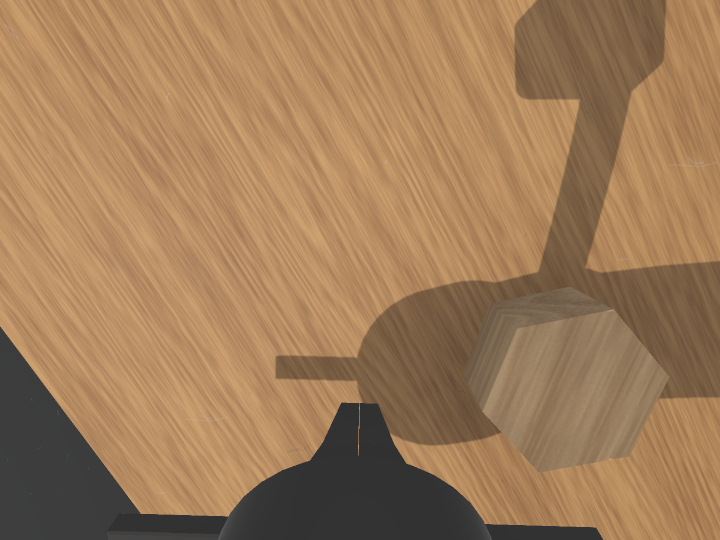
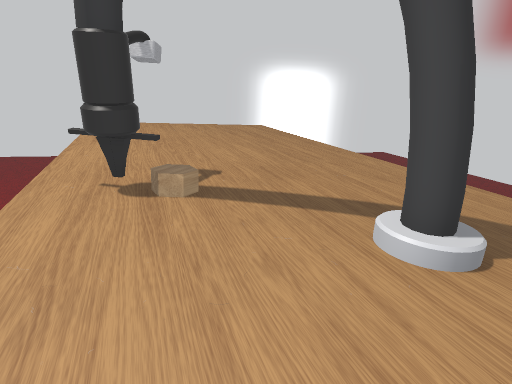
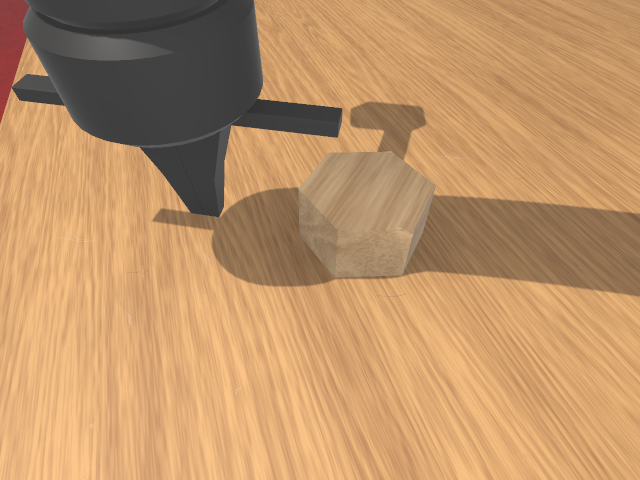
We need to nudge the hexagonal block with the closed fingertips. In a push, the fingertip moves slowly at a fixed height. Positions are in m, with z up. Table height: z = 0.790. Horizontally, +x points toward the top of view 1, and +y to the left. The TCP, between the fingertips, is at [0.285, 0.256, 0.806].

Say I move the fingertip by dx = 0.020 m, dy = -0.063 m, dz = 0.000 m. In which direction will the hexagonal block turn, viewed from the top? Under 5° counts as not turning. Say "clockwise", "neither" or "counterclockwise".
clockwise
